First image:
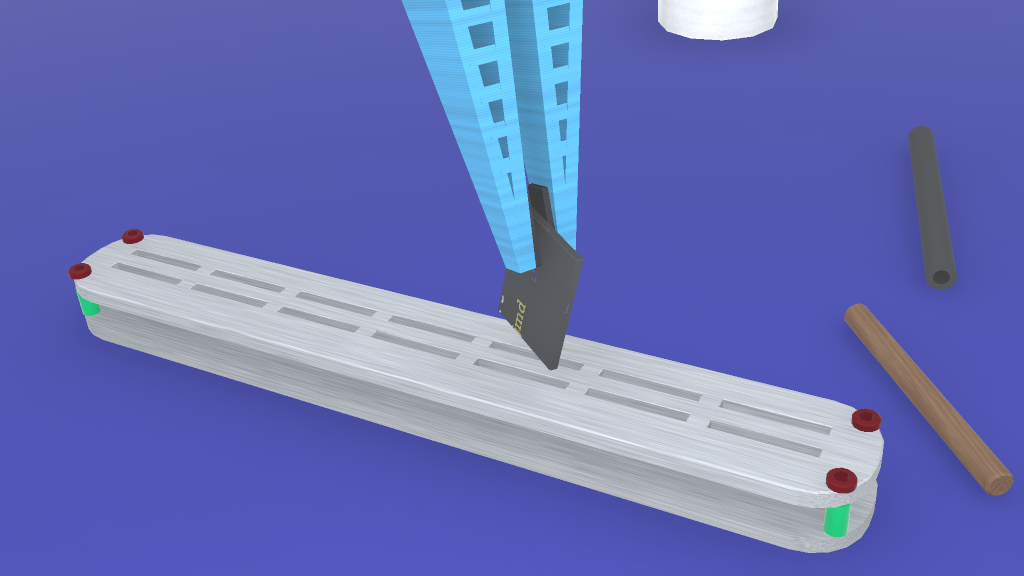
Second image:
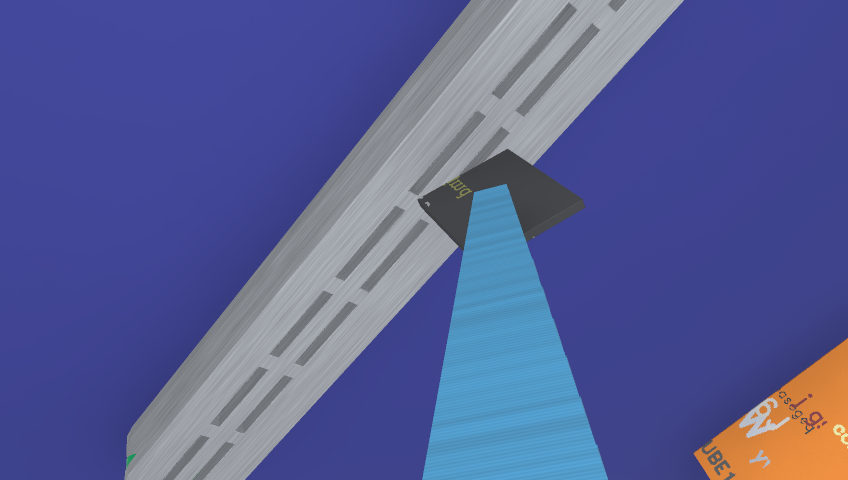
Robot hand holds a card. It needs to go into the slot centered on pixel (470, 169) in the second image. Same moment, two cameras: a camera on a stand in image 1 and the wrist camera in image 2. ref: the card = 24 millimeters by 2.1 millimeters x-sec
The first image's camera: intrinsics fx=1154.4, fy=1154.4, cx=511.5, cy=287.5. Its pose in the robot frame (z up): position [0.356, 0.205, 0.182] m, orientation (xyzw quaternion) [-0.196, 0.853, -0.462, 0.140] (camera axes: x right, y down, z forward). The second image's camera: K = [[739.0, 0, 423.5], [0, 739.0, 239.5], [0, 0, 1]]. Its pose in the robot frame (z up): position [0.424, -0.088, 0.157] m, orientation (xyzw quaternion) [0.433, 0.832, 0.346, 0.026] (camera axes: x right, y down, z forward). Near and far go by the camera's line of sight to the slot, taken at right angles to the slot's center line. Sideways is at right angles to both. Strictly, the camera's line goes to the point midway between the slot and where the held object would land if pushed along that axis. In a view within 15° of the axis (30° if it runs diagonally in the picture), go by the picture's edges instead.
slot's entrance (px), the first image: (520, 372)
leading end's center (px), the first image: (526, 339)
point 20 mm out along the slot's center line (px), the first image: (516, 302)
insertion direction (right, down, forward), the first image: [0.06, 0.84, 0.53]
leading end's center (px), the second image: (464, 177)
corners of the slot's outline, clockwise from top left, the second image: (501, 127), (509, 133), (442, 209), (433, 204)
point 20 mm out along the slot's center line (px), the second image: (498, 218)
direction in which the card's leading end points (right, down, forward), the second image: [-0.36, -0.41, 0.84]
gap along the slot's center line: 6.6 mm
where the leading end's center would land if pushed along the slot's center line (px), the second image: (455, 162)
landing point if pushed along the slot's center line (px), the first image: (528, 361)

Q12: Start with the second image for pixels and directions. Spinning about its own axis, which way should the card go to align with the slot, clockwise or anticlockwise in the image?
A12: It should go anticlockwise.

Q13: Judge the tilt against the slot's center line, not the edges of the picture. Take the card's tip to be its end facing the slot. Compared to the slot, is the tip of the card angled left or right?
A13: Left.

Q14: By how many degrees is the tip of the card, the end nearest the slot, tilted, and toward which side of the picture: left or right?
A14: 11° to the left

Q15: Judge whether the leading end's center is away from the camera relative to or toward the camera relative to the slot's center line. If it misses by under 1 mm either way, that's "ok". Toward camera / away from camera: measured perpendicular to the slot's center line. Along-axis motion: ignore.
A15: toward

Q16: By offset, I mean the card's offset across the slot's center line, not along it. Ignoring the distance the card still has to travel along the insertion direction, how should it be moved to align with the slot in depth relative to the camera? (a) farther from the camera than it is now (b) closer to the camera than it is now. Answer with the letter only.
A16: a

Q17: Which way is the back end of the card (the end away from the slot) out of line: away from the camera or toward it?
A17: Toward it

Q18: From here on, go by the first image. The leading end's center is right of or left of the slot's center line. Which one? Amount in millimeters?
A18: 2.0 mm right
